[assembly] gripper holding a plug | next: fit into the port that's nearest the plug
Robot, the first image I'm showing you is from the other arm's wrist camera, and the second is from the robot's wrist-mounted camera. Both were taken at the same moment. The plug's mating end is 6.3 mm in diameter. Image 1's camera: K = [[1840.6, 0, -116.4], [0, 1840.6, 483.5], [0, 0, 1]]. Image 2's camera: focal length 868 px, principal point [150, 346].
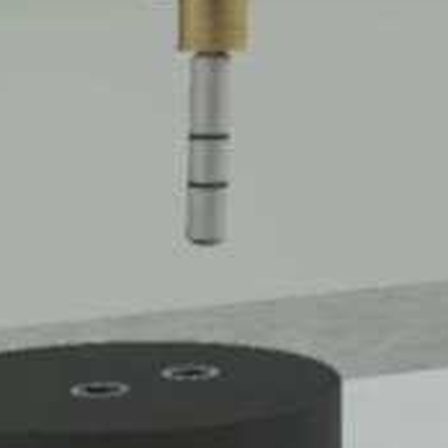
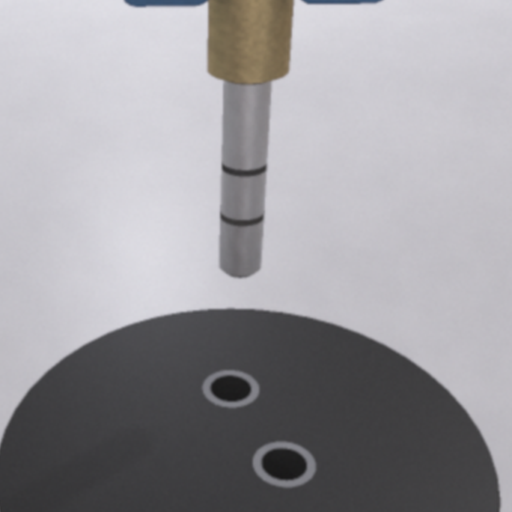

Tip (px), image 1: [205, 244]
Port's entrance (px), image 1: [190, 372]
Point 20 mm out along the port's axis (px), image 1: [187, 250]
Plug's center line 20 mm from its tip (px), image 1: [209, 116]
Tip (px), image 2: [239, 270]
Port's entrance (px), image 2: [230, 388]
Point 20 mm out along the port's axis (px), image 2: [235, 285]
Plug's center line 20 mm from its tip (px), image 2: [245, 143]
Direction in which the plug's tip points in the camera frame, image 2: [0.02, 0.82, 0.57]
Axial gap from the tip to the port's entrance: 20.9 mm
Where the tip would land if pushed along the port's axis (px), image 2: [234, 377]
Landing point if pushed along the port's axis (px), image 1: [208, 372]

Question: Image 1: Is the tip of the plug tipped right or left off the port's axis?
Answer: Left

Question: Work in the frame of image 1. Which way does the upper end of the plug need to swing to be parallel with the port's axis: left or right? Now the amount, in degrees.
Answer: Left, 2.8 degrees

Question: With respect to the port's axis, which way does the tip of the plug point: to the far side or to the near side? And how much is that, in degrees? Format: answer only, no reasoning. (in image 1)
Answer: Near side, 1.1 degrees
